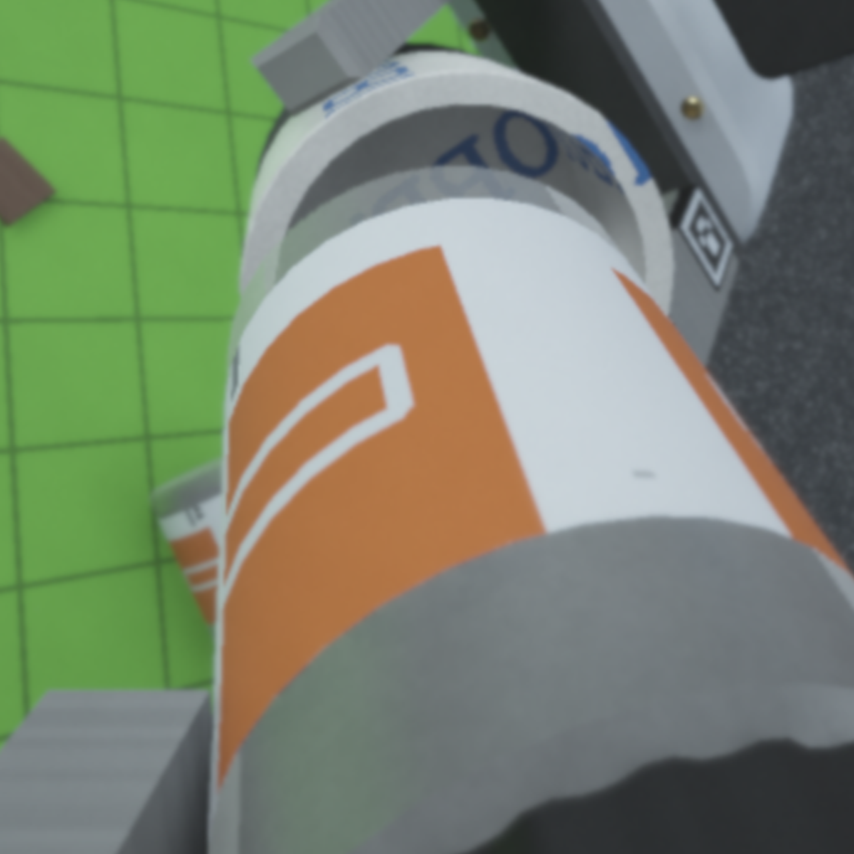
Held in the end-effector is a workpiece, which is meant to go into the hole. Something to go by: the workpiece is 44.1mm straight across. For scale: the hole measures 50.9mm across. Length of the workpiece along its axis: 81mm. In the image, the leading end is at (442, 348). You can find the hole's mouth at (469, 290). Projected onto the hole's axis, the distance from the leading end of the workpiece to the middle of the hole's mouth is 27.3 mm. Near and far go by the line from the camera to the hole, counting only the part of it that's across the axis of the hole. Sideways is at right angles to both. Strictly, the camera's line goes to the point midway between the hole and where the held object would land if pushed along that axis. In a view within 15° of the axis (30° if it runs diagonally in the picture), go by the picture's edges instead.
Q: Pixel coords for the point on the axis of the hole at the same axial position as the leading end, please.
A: (509, 360)

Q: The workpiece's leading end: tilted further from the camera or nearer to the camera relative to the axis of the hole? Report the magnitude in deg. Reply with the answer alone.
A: 11° nearer

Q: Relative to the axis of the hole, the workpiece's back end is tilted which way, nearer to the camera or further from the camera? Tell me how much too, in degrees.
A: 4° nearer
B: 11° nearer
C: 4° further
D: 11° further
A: D

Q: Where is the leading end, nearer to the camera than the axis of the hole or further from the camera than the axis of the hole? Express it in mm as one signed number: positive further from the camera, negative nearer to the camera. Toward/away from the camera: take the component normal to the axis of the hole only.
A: -5

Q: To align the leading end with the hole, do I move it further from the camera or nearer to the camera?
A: Further

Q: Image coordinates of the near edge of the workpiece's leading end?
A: (361, 197)

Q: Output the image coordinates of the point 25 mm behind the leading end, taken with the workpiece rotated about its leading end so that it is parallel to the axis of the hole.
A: (482, 445)

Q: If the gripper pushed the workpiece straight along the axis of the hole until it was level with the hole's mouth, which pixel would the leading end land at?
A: (413, 280)
